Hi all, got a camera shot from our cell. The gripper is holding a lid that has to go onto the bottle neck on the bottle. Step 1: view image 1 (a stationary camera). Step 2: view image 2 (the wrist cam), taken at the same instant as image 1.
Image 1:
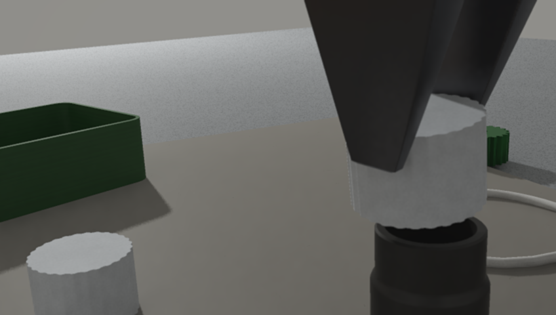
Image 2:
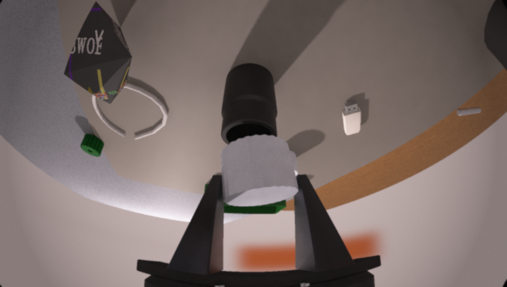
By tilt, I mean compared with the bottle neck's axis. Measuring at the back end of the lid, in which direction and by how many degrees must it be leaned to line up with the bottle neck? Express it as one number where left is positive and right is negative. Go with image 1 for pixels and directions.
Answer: -3.2°
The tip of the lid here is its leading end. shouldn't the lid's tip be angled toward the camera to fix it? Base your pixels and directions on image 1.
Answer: yes
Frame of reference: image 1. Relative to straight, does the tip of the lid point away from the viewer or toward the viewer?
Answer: away
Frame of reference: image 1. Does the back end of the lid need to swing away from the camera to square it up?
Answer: Yes
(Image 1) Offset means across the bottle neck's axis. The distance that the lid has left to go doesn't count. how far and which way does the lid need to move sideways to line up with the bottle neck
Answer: 4.0 mm right
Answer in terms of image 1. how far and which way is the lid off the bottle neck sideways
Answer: 4.0 mm left
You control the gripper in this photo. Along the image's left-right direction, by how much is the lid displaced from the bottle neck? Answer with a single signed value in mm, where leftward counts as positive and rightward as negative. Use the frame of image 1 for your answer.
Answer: +4.0 mm
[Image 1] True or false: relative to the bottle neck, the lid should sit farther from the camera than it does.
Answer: True
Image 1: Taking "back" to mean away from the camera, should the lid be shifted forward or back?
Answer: back
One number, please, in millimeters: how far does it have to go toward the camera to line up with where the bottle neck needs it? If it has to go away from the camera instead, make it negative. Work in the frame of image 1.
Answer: -2.1 mm
